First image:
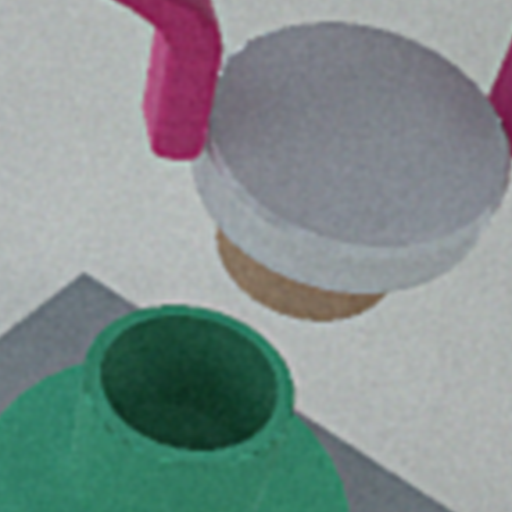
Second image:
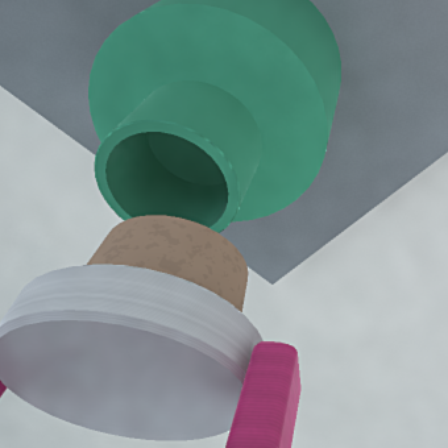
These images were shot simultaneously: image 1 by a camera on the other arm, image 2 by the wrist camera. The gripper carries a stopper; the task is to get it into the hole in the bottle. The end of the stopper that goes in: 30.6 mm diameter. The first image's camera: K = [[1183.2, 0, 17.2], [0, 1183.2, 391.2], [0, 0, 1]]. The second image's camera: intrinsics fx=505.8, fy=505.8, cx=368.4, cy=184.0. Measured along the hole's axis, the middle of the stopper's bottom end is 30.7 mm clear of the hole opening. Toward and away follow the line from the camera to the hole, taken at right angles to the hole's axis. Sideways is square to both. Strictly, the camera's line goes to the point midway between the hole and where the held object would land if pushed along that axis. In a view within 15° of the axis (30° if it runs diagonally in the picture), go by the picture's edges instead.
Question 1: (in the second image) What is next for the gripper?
Tilt the stopper's tail end 5° left and 8° to the near side, pivoting on its leading end. Move the stopper 0.0108 m left and 0.0087 m to the far side. Then push it straight in.
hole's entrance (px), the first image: (189, 379)
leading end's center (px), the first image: (306, 245)
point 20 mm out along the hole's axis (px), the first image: (208, 299)
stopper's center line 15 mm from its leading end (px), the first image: (334, 182)
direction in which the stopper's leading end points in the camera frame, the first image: [-0.05, 0.50, 0.86]
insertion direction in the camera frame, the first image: [-0.05, 0.64, 0.77]
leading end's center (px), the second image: (177, 264)
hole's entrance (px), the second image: (167, 186)
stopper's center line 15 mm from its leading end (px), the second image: (150, 329)
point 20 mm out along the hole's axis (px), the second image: (134, 234)
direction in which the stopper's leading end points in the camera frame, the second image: [0.04, -0.67, 0.74]
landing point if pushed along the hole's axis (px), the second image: (220, 184)
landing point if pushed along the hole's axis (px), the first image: (265, 373)
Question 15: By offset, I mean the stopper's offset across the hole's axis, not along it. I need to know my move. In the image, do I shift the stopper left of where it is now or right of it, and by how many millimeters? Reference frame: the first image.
Left of it, 12.5 mm
